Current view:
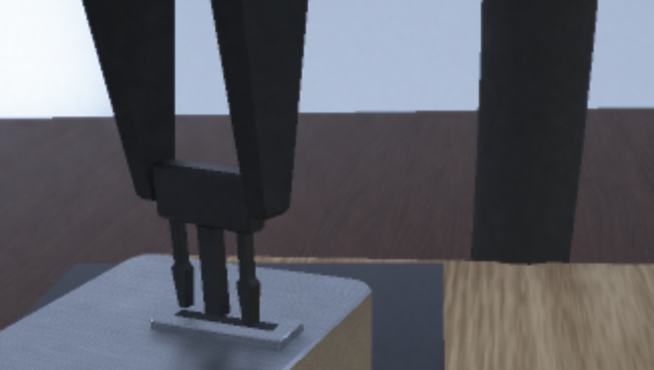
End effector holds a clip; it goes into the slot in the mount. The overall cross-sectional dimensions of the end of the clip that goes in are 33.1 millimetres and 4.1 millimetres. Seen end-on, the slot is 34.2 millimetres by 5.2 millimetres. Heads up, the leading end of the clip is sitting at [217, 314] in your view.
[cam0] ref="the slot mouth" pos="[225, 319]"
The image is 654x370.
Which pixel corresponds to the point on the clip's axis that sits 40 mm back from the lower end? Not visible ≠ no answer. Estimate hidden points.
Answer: [205, 175]

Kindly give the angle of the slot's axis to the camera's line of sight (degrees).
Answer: 67°

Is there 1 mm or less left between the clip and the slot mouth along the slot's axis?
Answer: No

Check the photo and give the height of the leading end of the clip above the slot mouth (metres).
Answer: 0.0034 m

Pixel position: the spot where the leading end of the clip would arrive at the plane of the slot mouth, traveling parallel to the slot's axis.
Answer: [218, 324]

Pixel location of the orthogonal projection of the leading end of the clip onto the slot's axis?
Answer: [224, 309]

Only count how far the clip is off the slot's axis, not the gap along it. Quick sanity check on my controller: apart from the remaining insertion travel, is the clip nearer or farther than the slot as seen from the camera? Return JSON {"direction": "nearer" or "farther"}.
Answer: {"direction": "nearer"}

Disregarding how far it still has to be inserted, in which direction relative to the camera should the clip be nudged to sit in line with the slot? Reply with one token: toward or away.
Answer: away

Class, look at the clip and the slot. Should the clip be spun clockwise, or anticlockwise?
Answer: anticlockwise

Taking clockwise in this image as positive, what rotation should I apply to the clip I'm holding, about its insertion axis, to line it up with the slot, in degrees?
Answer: -13°

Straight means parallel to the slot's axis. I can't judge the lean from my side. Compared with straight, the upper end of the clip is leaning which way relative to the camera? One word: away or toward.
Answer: away

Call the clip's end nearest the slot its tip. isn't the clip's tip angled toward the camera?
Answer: yes

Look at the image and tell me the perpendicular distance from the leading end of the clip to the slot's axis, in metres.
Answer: 0.0037 m
